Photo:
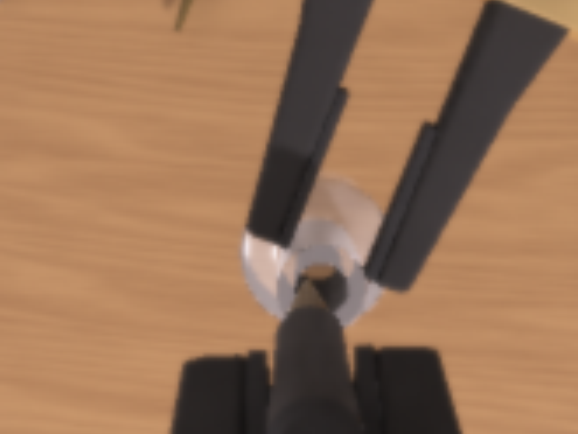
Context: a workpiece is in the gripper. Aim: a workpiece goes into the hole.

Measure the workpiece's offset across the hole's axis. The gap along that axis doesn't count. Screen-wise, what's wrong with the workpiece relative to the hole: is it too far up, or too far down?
It's too far up on the screen.
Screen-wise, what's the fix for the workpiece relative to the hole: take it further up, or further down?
Take it further down on the screen.
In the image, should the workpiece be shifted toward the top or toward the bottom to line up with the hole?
Toward the bottom
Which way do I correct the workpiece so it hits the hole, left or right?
right
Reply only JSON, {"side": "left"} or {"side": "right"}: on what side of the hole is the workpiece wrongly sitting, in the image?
{"side": "left"}
